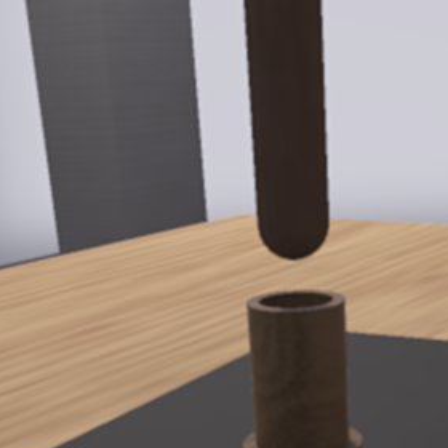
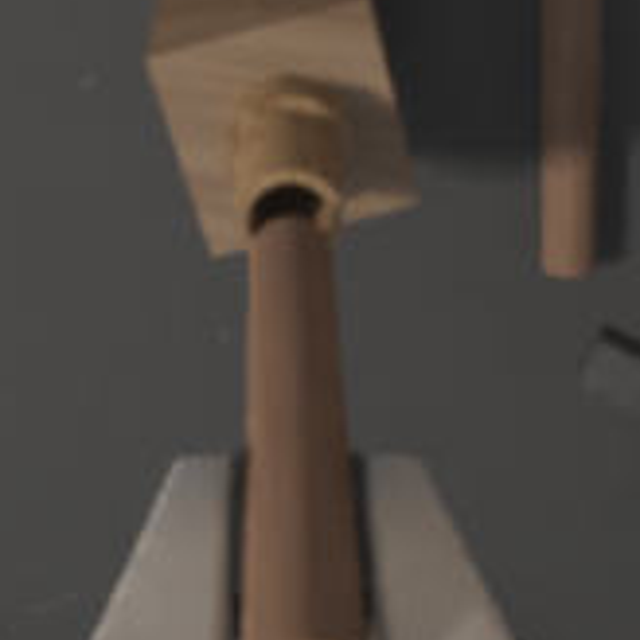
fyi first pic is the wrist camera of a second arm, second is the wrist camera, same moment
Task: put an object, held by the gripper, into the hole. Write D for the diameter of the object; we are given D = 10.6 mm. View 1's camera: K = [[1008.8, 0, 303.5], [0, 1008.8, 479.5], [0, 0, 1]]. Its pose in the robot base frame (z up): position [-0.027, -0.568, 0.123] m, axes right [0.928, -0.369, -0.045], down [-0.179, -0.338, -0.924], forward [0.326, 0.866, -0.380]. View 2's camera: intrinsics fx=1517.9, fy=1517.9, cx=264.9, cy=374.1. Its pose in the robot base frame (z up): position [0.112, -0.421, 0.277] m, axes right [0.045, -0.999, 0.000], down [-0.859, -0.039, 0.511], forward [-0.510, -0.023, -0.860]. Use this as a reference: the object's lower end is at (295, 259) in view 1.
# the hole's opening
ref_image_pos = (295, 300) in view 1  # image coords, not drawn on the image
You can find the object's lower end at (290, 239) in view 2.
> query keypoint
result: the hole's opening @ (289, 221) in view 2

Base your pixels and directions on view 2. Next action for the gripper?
It's lined up and straight, so slide it straight in.
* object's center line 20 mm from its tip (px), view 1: (288, 115)
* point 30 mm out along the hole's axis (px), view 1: (285, 84)
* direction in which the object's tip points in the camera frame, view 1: [0.05, 0.92, 0.38]
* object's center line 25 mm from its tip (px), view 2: (293, 332)
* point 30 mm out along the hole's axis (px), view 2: (292, 329)
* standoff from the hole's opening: 6.0 mm
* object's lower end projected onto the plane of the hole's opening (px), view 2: (290, 220)
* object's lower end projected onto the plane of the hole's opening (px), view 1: (297, 300)
